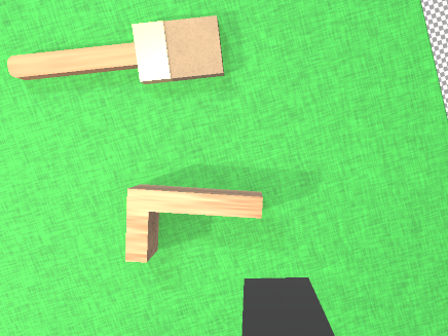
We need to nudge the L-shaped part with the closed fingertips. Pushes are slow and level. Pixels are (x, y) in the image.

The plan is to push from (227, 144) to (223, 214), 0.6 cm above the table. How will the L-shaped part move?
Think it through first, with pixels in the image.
In the image, it goes mostly down.
The center of mass is at (182, 209). Projected to the push's height, it's at (185, 206).
The push's line passes right of the center of mass.
Pushing down, right of the center of mass, turns it clockwise.
Answer: It slides, and turns clockwise by about 25° (seen from above).
